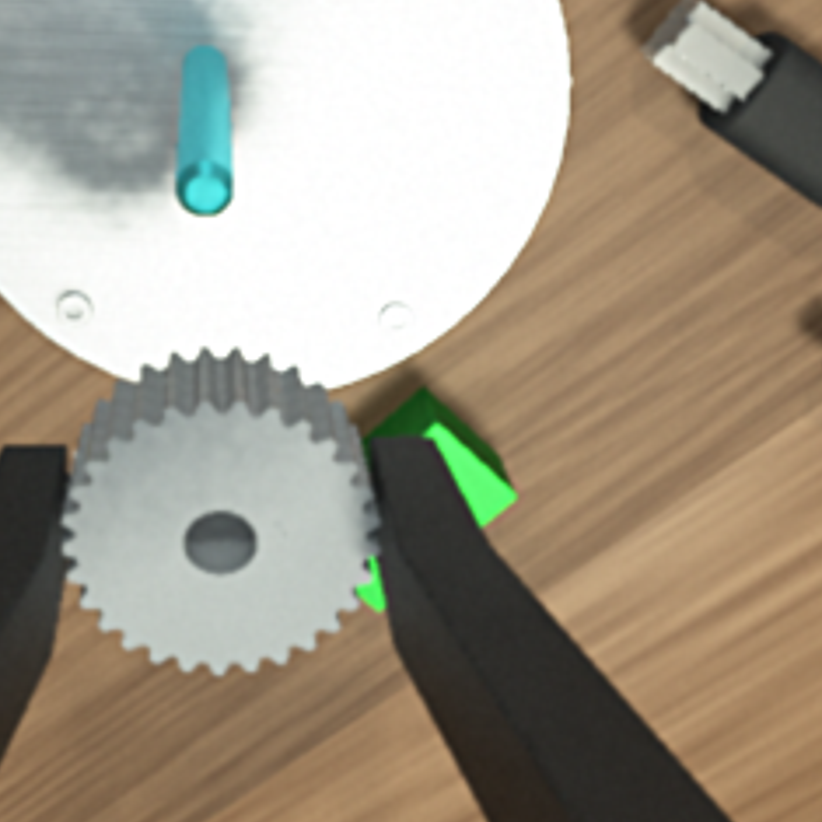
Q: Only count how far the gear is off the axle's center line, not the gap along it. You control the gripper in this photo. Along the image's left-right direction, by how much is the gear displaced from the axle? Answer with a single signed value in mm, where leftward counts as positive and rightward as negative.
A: -1.0 mm
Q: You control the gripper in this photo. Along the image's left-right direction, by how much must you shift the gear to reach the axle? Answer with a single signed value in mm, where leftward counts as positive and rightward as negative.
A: +1.0 mm
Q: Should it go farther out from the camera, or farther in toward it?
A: Farther in toward the camera, 36.5 mm.
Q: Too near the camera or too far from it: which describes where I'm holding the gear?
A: Too far from it.
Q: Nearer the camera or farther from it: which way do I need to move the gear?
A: Nearer the camera.
